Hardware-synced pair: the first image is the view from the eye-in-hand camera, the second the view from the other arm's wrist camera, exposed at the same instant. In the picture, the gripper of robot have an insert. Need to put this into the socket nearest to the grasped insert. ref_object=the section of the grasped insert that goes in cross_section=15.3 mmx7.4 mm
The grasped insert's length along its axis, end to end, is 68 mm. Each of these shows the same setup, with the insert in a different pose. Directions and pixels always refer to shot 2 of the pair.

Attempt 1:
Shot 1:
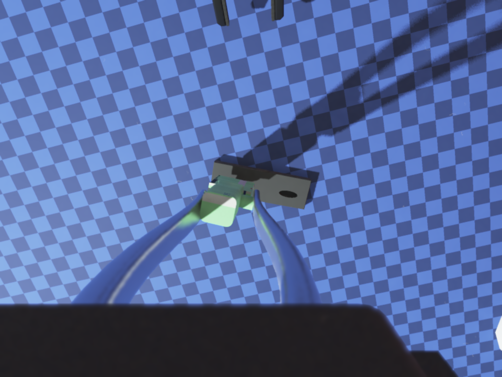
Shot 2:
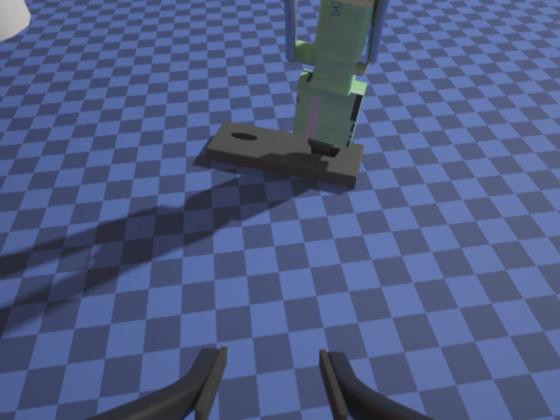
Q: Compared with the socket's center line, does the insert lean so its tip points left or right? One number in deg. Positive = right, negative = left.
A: -4.8
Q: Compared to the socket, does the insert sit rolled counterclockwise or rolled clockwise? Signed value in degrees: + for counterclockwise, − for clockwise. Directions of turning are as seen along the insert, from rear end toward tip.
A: -1.0
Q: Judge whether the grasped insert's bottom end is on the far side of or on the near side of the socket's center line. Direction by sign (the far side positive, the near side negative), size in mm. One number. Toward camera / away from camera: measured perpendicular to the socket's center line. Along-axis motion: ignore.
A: -2.3

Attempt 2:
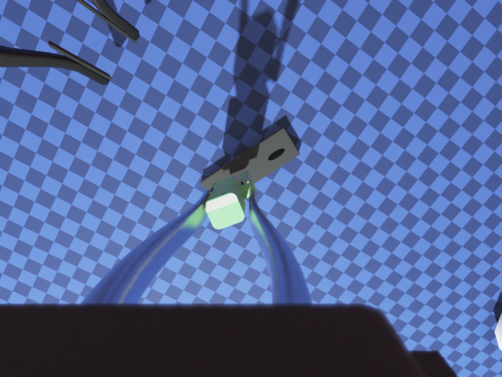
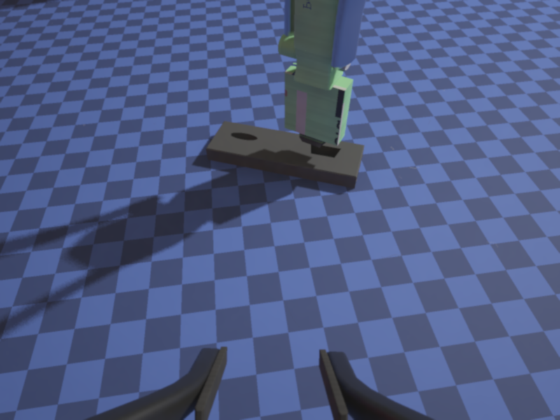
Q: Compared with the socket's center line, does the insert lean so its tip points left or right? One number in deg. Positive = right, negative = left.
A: -0.8
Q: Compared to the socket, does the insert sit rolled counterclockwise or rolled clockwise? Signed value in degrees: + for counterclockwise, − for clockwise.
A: -11.9
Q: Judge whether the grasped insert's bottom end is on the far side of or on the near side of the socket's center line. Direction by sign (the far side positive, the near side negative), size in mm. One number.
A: -1.4

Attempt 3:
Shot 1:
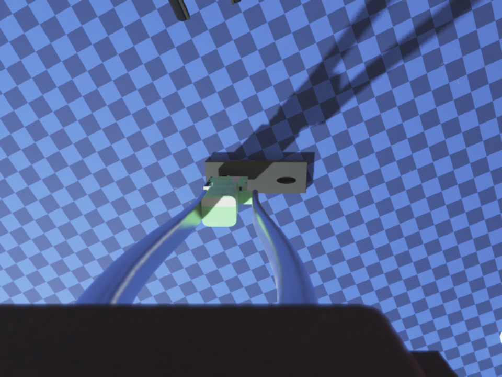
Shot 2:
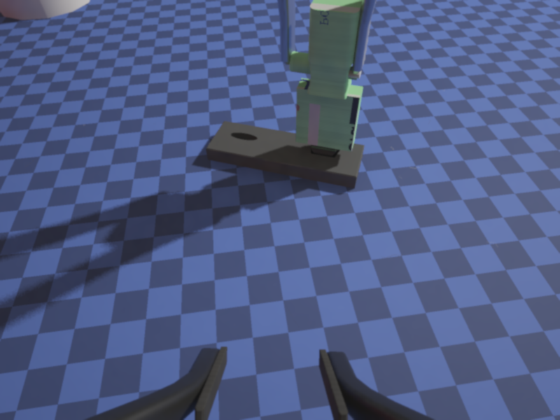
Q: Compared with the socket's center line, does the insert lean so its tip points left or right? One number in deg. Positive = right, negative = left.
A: 0.0
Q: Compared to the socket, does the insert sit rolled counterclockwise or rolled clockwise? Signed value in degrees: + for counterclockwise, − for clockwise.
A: 0.0
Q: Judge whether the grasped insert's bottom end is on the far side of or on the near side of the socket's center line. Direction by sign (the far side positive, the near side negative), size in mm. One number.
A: 0.0
